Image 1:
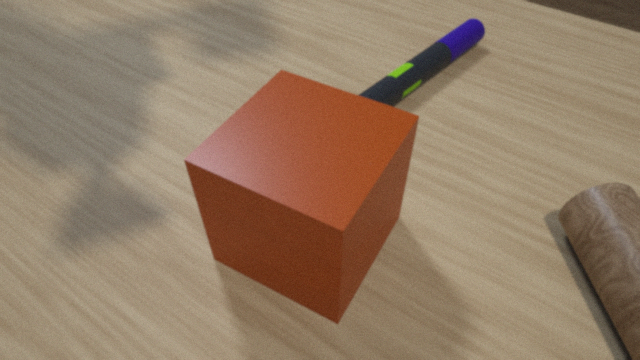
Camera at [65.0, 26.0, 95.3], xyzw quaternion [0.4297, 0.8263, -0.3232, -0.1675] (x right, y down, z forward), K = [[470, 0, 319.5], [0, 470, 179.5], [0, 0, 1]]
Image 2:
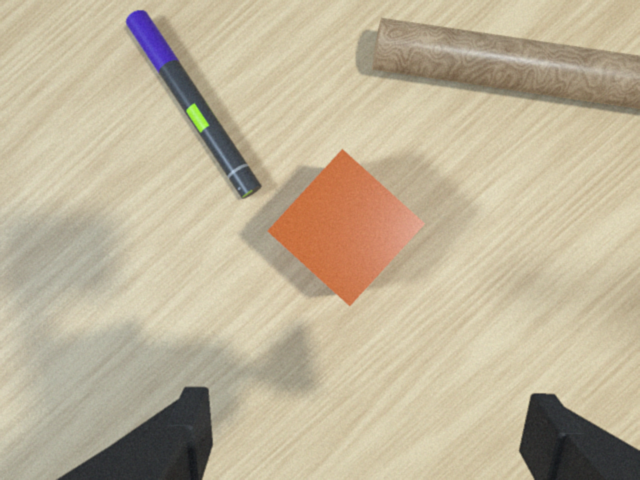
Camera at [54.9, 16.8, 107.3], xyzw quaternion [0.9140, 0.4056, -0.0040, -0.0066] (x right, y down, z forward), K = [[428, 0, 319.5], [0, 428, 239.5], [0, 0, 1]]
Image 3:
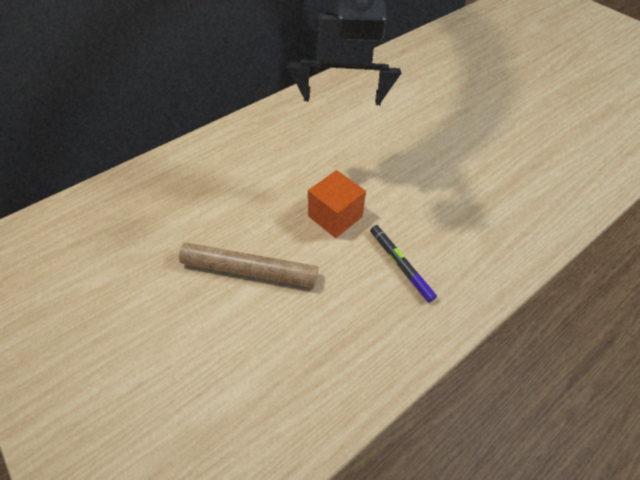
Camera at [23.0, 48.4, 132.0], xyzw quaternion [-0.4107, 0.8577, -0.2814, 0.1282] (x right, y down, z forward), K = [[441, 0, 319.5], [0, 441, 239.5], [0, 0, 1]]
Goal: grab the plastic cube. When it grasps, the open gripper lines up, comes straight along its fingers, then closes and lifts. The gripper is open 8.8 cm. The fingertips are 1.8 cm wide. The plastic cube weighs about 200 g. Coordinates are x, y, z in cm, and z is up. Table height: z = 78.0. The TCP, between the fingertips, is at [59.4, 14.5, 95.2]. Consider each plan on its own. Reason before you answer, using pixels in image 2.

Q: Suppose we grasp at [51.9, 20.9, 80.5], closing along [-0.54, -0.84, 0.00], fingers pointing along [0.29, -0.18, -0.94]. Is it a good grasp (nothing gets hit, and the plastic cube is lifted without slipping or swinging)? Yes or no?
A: Open fingertips: [267, 179] and [405, 155]
Their height above the table: 2.5 cm
Way in: clear.
The fingers overlap it by 3.3 cm from their tips.
They meet a corner or a slope.
That's too steep for friction to hold.
Answer: No

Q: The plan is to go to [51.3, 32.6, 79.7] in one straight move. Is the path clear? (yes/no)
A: Path of the gripper's tip: [367, 419] to [463, 41]
Height above the table: 17.2 cm to 1.7 cm
After 22.8 cm, a finger hits the rod at [540, 65].
Answer: no

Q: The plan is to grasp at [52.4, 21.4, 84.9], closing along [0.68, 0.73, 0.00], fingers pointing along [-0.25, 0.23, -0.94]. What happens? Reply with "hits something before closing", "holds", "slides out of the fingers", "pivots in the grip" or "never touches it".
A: Open fingertips: [268, 150] and [436, 153]
Their height above the table: 6.9 cm
Way in: clear.
Between the pads: nothing. They close 0.6 cm short of it.
Answer: never touches it
